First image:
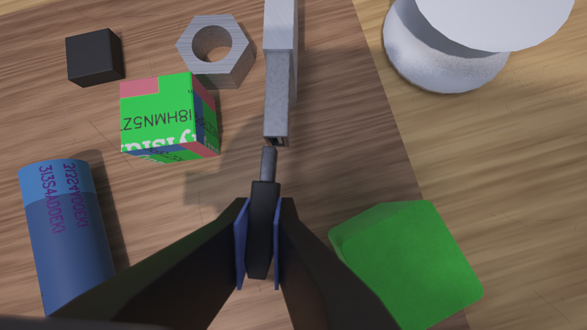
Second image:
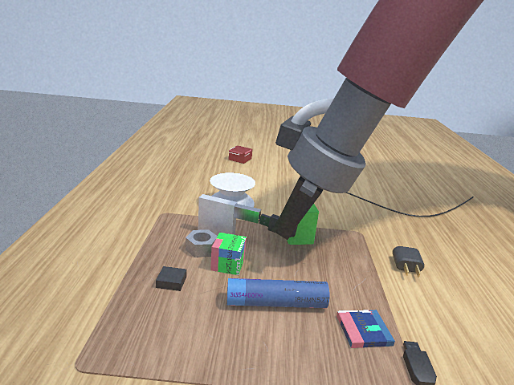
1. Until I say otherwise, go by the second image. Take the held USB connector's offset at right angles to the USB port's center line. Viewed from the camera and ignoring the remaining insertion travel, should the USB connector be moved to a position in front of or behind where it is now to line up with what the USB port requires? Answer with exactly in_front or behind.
behind
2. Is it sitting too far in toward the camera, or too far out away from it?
Too far in toward the camera
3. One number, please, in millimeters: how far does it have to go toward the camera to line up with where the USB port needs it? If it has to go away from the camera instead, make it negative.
-2 mm
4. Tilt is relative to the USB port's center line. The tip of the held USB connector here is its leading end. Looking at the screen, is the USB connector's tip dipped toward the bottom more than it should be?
No
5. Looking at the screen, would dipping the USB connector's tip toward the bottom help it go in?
Yes
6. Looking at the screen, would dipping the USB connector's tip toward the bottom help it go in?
Yes
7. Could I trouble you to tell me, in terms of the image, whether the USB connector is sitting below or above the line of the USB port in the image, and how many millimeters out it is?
Below, 2 mm
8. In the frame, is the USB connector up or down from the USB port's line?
It's down from the line in the frame.
